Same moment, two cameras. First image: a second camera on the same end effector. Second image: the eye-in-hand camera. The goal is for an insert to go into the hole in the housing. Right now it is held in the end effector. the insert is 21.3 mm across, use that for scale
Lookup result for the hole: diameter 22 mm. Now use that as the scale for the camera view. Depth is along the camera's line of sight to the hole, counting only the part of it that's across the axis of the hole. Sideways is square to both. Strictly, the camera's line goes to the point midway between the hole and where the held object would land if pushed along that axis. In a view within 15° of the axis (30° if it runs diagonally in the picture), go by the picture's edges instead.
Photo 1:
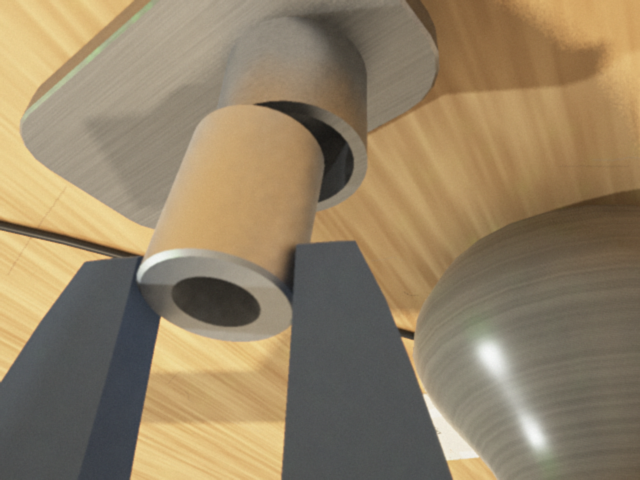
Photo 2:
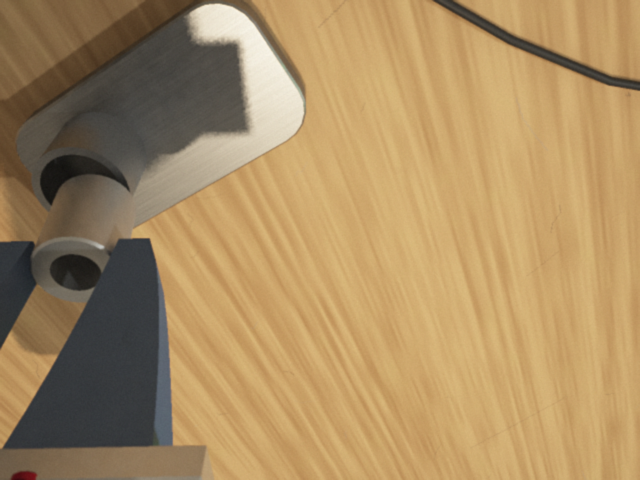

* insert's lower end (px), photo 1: x=257, y=158
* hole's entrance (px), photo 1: x=288, y=163
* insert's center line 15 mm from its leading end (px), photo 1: x=237, y=230
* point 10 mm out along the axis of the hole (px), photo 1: x=283, y=209
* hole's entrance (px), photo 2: x=81, y=189
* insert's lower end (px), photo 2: x=96, y=207
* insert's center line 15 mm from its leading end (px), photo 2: x=85, y=240
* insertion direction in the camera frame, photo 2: [-0.02, -0.59, 0.80]
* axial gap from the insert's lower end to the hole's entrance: 2.6 mm
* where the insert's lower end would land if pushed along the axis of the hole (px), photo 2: x=99, y=201
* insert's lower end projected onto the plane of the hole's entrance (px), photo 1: x=259, y=147
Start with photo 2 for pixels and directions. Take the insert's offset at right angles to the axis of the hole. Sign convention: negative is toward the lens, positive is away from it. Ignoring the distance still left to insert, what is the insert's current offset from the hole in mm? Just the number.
1.1
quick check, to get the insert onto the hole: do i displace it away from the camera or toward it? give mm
toward the camera, 1.1 mm
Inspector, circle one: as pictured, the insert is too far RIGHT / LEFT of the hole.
Right
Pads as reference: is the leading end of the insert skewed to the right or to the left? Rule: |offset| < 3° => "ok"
left
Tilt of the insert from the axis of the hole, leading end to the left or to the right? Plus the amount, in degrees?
left, 5°
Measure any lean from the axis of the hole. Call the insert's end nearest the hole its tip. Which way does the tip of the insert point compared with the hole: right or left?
Left
